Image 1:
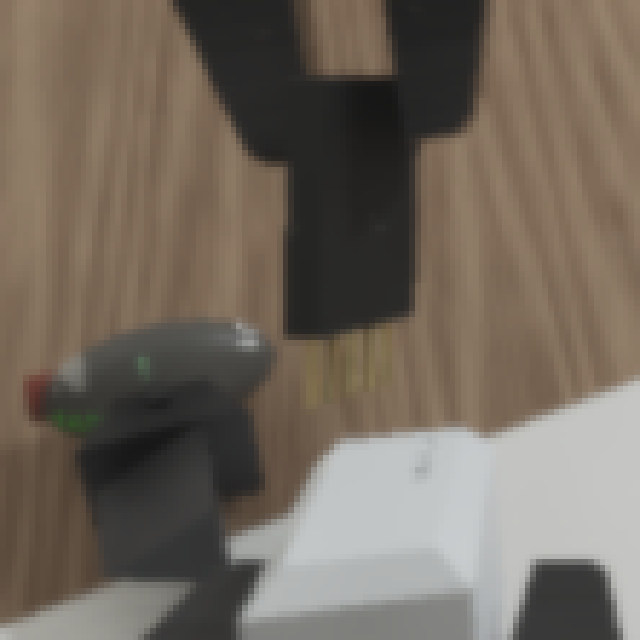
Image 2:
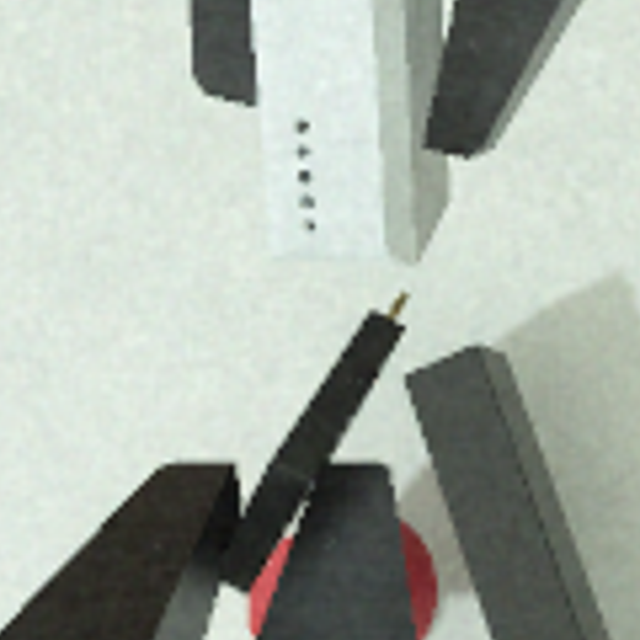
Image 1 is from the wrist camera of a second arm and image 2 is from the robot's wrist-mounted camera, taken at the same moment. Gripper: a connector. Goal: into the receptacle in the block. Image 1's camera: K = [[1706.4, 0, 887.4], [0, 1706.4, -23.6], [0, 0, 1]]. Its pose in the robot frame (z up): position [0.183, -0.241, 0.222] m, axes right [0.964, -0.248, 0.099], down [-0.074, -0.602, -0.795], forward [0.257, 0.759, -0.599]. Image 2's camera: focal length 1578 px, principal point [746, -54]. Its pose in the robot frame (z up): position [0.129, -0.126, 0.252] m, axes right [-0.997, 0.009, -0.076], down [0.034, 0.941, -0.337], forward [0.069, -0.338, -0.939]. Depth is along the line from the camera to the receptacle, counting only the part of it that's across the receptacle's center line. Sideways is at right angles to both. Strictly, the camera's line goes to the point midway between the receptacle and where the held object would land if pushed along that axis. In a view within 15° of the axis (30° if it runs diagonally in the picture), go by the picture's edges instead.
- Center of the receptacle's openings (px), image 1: [423, 458]
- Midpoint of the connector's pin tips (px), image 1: [349, 395]
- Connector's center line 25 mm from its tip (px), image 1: [356, 95]
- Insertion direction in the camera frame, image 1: [0.07, 1.00, 0.02]
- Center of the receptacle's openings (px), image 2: [305, 177]
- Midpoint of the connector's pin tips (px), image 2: [382, 334]
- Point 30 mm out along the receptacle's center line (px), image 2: [174, 357]
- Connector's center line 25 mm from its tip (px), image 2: [267, 515]
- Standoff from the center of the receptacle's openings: 2 mm
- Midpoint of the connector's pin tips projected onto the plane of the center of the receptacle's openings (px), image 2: [388, 323]
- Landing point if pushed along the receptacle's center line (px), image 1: [351, 419]

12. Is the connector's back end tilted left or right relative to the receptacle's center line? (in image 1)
Right

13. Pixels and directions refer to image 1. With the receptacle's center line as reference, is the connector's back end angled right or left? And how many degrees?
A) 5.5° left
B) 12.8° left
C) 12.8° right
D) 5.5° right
D

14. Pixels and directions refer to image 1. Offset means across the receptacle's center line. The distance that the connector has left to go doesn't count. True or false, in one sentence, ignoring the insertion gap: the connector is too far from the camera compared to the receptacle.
True, it is too far from the camera.

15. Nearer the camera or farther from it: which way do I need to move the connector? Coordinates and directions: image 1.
Nearer the camera.

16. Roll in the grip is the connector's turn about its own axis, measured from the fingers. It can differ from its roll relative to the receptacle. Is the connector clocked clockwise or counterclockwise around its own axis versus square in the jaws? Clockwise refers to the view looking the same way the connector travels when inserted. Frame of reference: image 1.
Clockwise

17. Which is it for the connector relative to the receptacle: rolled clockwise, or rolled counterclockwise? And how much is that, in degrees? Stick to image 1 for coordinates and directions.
Clockwise, 28.2°

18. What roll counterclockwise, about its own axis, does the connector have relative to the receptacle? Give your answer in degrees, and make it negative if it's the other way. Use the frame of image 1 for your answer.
-28.2

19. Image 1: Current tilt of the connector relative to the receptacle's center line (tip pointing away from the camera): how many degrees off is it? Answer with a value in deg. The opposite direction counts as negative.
-2.0

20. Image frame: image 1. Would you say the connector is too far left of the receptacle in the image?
Yes

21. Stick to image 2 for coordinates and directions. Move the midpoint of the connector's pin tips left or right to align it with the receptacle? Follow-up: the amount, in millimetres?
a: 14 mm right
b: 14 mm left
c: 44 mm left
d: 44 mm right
b

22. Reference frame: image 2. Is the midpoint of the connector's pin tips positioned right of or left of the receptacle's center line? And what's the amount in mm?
Right, 14 mm

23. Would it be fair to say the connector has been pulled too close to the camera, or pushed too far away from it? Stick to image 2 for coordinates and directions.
pushed

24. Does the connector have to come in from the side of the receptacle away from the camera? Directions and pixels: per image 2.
Yes
